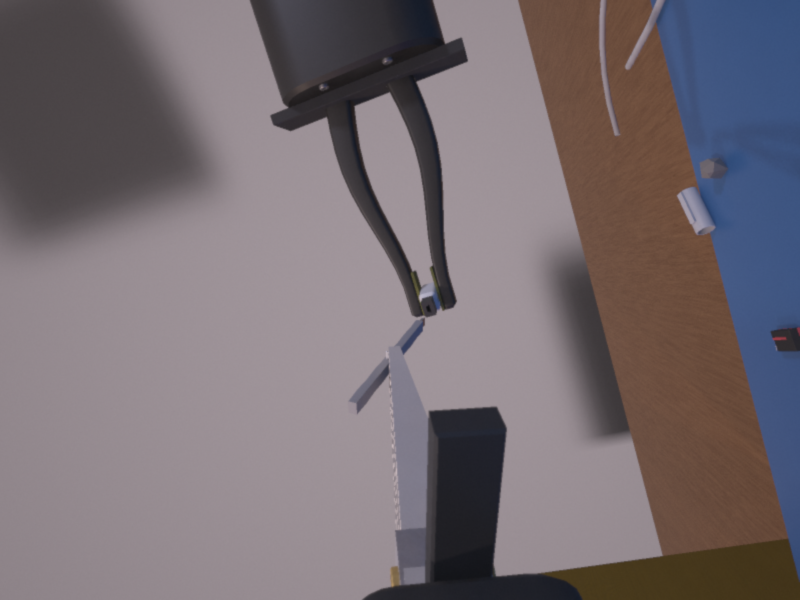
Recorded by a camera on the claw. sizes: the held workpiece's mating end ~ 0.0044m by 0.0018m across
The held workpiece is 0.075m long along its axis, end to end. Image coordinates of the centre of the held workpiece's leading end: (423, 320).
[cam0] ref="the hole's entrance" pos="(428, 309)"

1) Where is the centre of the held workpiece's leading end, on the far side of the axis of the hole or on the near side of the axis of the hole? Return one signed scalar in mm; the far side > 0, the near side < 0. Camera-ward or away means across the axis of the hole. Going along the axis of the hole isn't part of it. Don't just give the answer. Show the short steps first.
Tip at (423, 320), hole at (428, 309)
Gap along the axis ≈ 16.2 mm
Pushed straight in, it lands at (426, 307)
Its miss has a component of 1.1 px to the near side
Scale that way ≈ 1.72 px/mm
Offset = 1.1 / 1.72 = 0.6 mm
Final answer: -0.6
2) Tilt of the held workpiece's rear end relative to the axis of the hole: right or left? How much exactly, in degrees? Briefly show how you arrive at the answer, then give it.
Tip at (423, 320)
50 mm back along its center line: (381, 372)
If it were straight, that would be at (412, 375)
The difference has a component of 31.0 px left
At about 2.46 px/mm, that's 31.0 / 2.46 = 12.6 mm
Its rear end leans asin(12.6 / 50) = 15° that way, so its tip points right
Final answer: 15° left
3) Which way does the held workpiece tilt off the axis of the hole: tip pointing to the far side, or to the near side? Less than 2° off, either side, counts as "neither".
near side
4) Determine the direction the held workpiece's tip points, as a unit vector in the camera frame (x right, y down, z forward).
[0.38, -0.39, 0.84]
